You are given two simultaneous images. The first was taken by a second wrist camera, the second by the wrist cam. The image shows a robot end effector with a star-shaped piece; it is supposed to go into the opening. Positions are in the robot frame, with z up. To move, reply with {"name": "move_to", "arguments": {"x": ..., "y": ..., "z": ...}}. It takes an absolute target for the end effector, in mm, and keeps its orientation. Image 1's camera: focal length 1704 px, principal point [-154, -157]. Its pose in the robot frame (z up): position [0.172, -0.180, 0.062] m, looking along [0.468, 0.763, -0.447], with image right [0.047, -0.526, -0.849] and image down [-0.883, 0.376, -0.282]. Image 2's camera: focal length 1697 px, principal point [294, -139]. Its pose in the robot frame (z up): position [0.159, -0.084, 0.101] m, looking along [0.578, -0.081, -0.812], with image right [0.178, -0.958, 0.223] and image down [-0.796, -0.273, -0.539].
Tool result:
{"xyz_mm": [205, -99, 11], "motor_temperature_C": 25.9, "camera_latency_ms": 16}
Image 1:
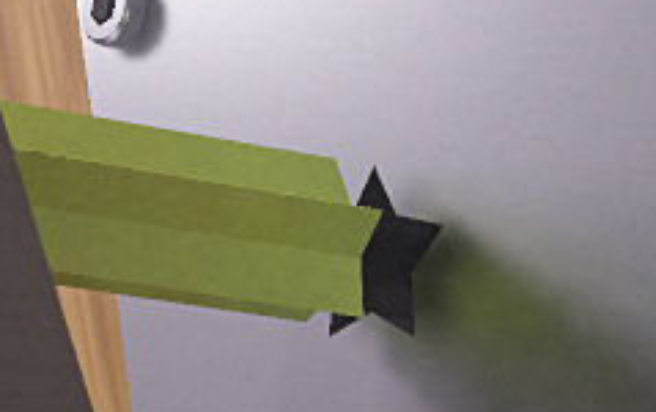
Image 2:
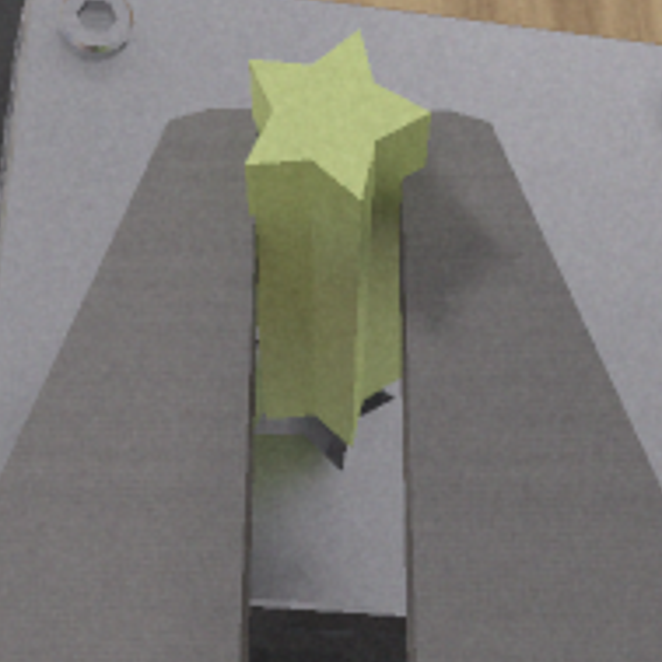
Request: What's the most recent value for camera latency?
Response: 16 ms

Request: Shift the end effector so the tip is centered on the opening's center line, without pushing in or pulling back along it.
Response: {"name": "move_to", "arguments": {"x": 205, "y": -99, "z": 11}}
